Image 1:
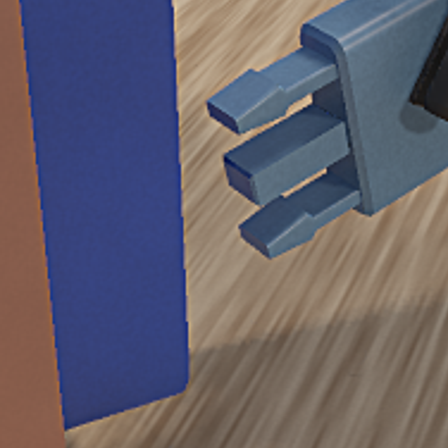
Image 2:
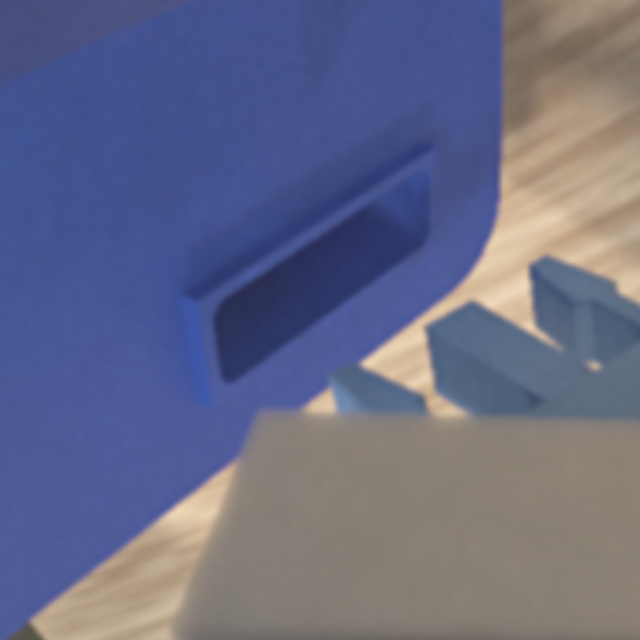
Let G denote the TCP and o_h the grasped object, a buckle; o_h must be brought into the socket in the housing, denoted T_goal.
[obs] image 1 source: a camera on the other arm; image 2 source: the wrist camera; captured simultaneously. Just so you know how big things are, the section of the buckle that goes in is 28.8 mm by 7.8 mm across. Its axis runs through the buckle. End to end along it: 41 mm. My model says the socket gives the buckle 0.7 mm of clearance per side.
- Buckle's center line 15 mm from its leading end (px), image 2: (558,410)

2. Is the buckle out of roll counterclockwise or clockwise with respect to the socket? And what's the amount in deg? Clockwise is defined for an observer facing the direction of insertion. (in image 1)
Counterclockwise, 3 degrees
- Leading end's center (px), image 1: (238,182)
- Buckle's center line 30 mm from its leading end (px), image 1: (396,88)
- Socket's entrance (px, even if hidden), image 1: (148,184)
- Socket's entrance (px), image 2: (331,270)
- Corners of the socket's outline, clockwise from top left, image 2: (210,306), (429,163), (431,240), (222,391)

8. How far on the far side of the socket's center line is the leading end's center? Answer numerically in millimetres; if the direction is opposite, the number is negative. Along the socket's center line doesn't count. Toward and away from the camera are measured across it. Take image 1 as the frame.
-3

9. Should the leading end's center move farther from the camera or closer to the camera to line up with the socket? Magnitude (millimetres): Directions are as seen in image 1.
Farther, 3 mm
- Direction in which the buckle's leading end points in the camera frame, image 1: [-0.81, 0.49, -0.33]
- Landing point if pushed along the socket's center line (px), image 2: (342,297)
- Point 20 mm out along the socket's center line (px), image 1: (269,154)
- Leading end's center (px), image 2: (450,344)

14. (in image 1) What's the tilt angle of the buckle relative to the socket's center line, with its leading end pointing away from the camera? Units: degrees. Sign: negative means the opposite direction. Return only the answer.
+2

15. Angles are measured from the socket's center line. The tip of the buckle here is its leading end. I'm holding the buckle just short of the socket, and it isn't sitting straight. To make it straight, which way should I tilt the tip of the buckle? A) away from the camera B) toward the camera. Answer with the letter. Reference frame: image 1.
B

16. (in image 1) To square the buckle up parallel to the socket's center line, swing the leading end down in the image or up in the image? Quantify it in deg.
Up, 15 degrees
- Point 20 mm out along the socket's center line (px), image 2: (508,345)
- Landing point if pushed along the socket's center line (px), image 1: (159,202)
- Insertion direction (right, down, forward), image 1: [-0.89, 0.24, -0.39]

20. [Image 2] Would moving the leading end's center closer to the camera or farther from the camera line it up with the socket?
Closer

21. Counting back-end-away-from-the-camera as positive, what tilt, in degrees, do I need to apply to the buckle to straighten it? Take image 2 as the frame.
14 degrees

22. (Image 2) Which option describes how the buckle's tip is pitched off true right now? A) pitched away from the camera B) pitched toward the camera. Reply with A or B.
A
